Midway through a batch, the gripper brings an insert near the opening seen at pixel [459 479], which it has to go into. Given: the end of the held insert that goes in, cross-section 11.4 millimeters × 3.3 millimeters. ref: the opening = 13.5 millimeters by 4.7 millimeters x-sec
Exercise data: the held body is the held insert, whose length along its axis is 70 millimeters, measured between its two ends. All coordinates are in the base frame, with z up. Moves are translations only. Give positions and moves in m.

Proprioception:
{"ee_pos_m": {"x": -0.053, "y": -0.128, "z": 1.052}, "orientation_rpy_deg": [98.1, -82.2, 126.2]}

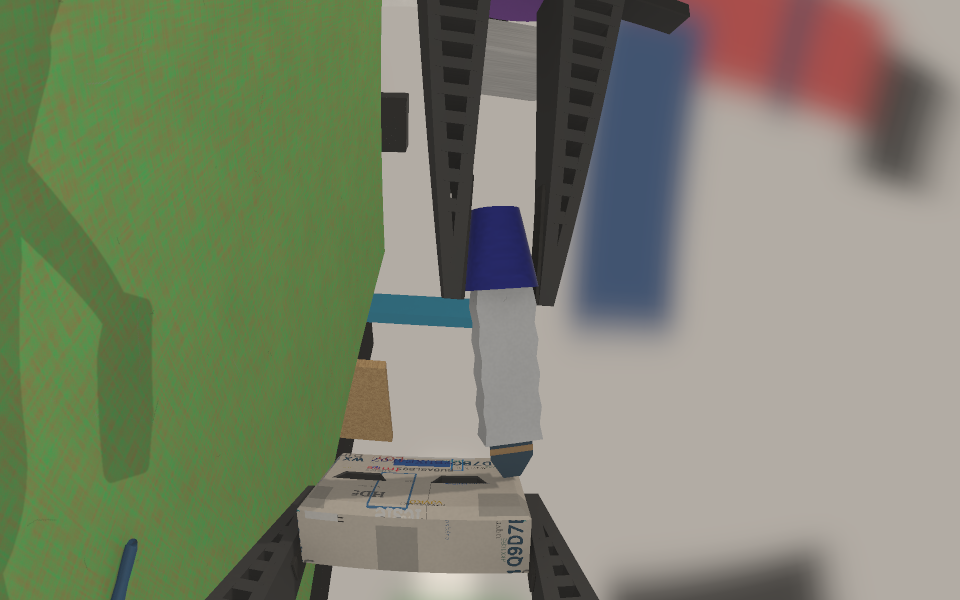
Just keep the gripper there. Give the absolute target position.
{"x": -0.053, "y": -0.128, "z": 1.052}
